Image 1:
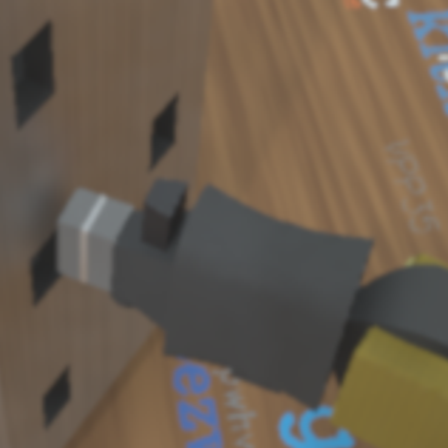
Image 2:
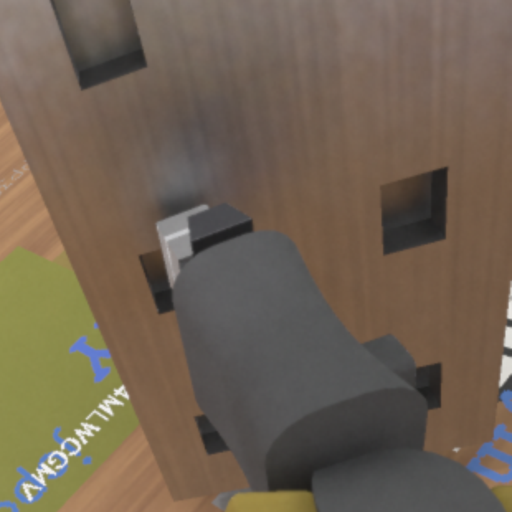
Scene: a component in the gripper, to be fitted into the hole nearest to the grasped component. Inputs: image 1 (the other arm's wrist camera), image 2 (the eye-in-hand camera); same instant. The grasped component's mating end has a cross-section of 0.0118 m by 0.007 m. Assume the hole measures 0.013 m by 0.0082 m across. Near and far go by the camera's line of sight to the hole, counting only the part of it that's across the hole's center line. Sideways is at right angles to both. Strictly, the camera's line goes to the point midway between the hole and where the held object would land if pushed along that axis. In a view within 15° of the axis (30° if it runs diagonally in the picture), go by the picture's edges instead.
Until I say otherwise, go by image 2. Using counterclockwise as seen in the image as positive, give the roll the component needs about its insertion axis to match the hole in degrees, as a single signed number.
3
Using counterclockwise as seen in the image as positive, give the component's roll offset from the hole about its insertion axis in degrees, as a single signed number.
-3
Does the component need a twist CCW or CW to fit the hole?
It needs a 3° twist CCW.
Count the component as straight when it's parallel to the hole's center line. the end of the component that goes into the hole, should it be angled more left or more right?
right
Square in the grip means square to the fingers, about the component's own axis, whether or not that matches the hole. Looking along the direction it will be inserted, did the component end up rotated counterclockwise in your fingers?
Yes
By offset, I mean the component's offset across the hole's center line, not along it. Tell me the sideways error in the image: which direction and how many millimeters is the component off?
Right, 3 mm
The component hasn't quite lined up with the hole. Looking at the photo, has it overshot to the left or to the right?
It has overshot to the right.
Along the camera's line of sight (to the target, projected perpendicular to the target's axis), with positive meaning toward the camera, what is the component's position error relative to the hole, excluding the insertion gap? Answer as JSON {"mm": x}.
{"mm": 8}
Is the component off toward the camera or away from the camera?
toward the camera
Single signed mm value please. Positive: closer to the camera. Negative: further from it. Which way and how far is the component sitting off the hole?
8
